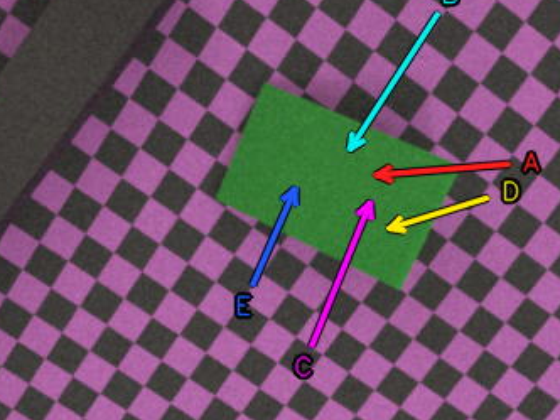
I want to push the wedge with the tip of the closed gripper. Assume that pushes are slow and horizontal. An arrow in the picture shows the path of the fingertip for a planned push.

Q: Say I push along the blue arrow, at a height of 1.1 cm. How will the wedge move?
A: It slides, and turns clockwise by about 30° (seen from above).
